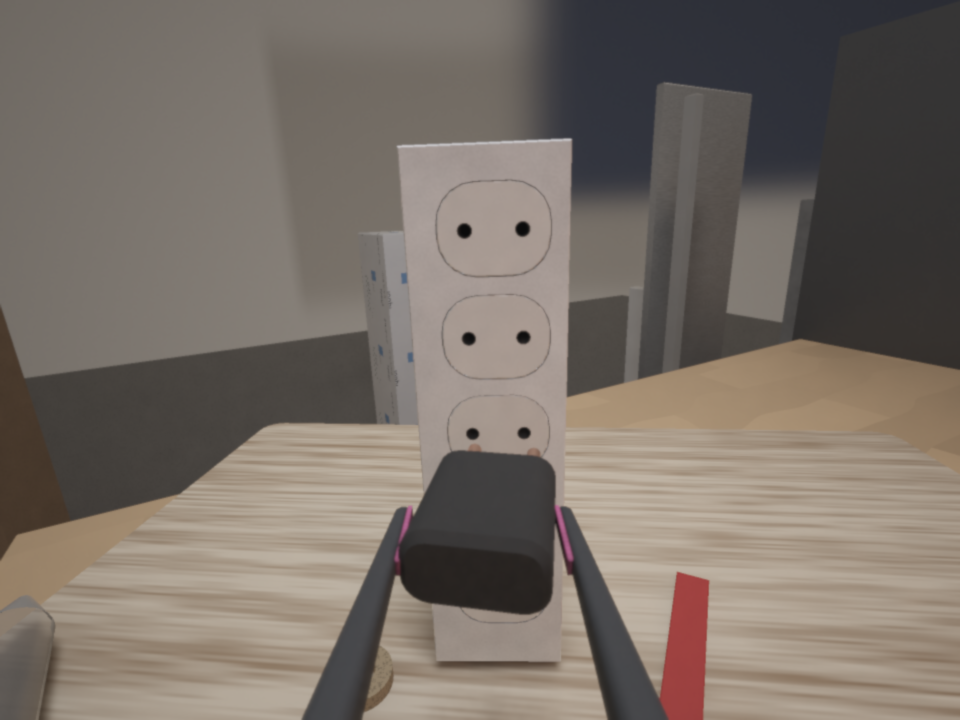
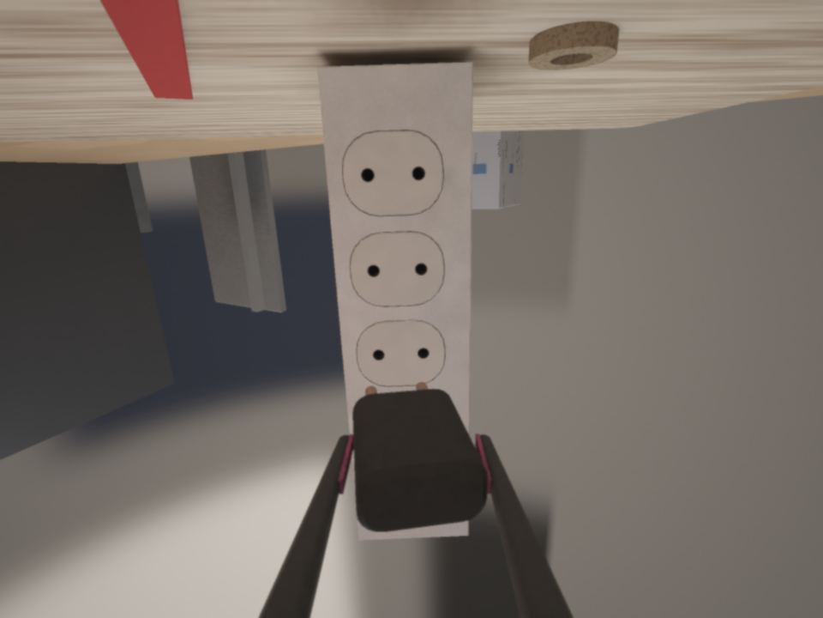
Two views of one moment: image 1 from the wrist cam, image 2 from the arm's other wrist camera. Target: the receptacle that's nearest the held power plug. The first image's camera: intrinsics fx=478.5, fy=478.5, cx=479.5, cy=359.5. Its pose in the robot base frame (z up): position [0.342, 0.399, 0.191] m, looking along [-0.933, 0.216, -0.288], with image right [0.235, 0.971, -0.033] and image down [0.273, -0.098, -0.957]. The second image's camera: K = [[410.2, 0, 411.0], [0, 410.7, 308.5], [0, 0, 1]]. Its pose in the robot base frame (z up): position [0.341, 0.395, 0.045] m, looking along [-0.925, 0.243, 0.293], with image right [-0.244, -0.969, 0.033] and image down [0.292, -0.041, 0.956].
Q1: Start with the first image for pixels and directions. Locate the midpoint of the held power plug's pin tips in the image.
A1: (504, 451)

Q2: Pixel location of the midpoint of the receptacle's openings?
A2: (498, 433)

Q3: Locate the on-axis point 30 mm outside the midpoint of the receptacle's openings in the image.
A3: (498, 475)

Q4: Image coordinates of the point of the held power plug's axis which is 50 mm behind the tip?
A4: (478, 553)

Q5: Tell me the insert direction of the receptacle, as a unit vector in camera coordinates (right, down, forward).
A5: [0.03, -0.29, 0.96]

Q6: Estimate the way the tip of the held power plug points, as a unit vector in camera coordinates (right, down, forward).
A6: [0.16, -0.28, 0.95]

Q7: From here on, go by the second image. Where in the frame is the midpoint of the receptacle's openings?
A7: (401, 354)

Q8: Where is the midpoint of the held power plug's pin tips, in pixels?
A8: (396, 388)

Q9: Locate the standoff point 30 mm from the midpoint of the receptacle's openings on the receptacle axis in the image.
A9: (400, 387)

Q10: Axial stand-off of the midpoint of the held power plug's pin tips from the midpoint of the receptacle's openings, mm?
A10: 22 mm

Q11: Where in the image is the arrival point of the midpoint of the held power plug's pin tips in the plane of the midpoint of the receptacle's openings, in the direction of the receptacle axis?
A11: (396, 363)

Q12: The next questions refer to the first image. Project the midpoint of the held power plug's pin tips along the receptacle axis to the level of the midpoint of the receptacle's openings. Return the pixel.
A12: (503, 422)

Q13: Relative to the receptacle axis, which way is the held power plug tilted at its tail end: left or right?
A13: left

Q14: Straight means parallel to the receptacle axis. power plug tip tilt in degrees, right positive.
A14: 8

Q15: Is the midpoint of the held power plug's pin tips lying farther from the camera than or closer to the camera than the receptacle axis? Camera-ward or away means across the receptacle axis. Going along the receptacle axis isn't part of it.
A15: closer

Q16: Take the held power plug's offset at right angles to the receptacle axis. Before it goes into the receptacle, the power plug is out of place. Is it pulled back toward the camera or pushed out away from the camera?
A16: Pulled back

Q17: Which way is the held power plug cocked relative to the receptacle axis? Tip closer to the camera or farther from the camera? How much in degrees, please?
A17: farther, 1°

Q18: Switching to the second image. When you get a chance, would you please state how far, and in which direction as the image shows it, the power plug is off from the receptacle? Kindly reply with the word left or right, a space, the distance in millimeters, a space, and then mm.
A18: left 2 mm

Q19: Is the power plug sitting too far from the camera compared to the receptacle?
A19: Yes

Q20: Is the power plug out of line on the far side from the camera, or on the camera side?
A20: On the far side from the camera, 4 mm.
